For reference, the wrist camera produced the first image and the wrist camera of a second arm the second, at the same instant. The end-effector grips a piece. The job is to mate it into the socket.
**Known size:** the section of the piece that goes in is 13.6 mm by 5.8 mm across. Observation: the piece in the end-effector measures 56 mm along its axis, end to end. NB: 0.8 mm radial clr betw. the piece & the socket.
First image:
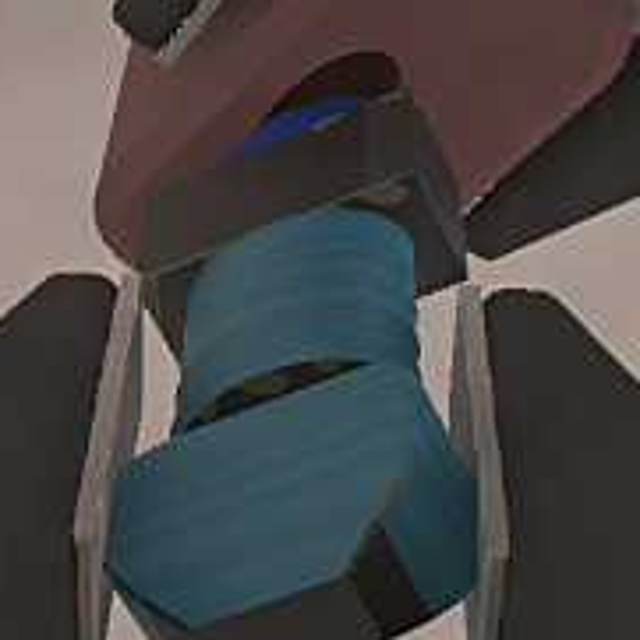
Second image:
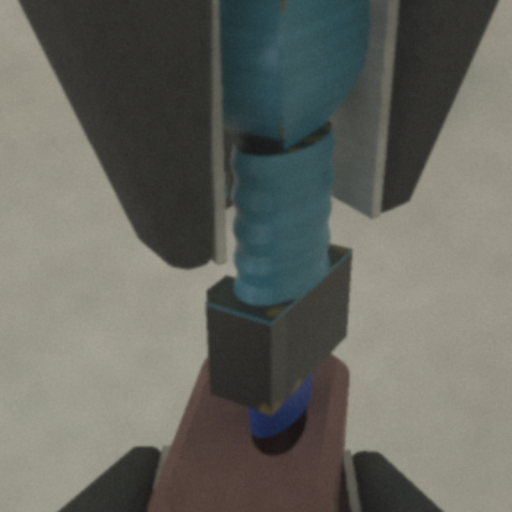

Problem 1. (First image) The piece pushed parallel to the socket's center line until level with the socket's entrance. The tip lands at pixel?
(304, 139)
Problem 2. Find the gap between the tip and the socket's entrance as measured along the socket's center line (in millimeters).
0.2 mm
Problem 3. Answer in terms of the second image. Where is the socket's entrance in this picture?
(279, 419)
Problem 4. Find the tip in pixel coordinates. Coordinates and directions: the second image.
(281, 410)
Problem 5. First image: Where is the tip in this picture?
(304, 140)
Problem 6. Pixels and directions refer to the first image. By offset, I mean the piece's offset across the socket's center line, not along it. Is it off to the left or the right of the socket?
left
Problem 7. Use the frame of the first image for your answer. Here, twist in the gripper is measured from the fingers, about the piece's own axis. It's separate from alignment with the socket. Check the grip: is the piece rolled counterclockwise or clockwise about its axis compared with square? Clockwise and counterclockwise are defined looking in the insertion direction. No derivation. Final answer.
Counterclockwise
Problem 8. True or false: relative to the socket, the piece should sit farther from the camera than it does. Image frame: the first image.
False
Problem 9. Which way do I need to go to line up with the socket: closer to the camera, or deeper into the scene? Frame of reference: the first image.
Closer to the camera.
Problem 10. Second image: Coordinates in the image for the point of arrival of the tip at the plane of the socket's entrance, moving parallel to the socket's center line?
(281, 411)
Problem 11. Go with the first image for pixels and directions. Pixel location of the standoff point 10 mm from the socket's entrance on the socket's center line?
(319, 187)
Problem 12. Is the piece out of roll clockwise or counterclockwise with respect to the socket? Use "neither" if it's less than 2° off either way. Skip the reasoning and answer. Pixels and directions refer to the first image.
Clockwise
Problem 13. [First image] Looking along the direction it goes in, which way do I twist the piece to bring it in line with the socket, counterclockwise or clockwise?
Twist it 21.7° counterclockwise.
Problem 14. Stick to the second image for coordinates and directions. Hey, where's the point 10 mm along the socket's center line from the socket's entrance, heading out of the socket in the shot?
(279, 357)
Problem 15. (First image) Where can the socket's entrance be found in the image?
(321, 124)
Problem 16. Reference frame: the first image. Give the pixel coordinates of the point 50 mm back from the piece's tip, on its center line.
(289, 563)
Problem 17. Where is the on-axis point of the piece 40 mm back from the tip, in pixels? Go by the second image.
(284, 113)
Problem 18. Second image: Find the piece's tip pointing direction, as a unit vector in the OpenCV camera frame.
[0.01, 0.79, 0.61]
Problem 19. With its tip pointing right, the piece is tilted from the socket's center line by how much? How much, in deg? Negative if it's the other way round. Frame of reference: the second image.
0.0
